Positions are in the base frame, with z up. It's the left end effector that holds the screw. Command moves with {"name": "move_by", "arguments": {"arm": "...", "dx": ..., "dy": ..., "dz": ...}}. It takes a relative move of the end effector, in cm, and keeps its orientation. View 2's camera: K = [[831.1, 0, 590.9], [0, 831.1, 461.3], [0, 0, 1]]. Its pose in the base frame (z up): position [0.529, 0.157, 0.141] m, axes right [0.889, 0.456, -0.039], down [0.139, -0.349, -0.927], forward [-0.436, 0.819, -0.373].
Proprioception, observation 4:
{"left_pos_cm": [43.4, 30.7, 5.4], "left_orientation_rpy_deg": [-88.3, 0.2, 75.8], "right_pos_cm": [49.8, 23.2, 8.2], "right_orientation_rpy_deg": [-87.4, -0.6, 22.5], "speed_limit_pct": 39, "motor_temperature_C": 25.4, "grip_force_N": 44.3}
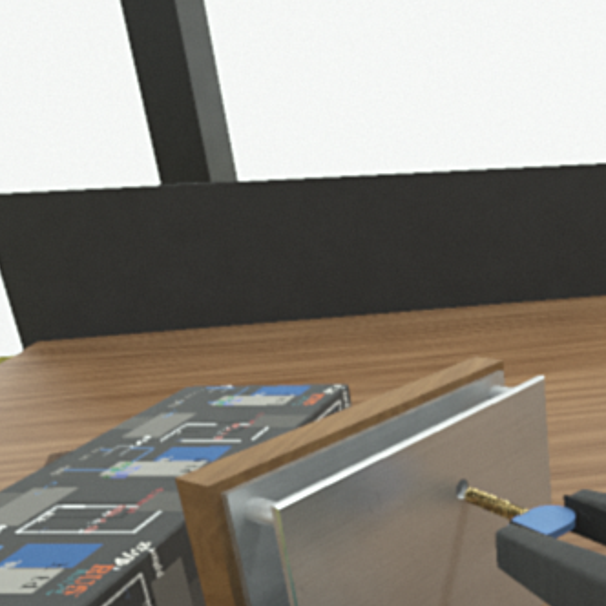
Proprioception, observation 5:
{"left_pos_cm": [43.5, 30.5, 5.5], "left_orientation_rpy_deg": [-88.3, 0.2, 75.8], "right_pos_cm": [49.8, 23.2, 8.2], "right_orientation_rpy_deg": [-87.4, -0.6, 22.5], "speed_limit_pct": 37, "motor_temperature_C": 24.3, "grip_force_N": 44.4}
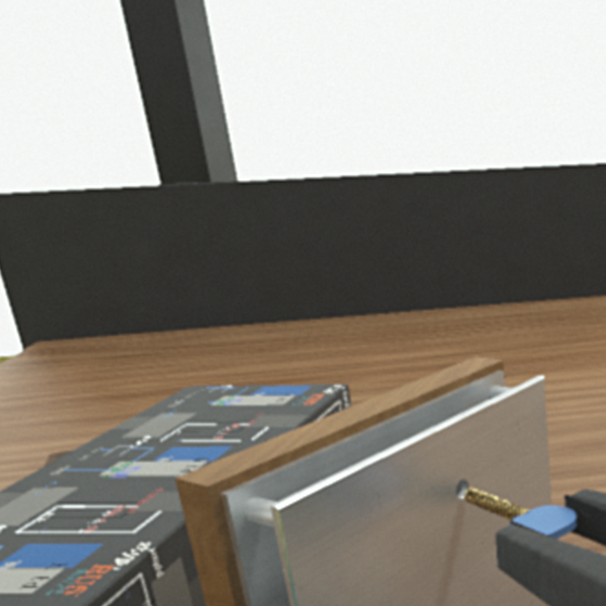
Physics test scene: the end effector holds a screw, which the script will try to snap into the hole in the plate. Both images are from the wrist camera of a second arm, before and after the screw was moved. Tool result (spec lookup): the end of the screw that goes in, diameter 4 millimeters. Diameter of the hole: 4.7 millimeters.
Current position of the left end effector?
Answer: [43.5, 30.5, 5.5]
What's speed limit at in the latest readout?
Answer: 37%
